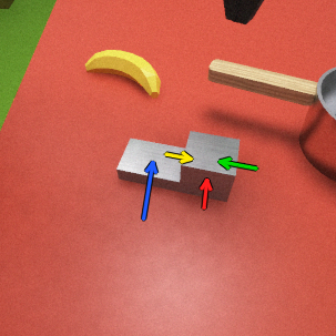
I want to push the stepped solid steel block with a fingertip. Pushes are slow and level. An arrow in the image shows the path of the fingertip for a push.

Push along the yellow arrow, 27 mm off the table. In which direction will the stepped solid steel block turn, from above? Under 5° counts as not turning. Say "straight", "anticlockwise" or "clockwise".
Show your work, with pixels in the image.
The push goes from (166, 154) to (191, 158).
In the image, it goes mostly right.
The center of mass is at (188, 165). Projected to the push's height, it's at (189, 158).
The push's line passes through the center of mass.
Pushing right, through the center of mass, slides it with almost no turn.
Answer: straight
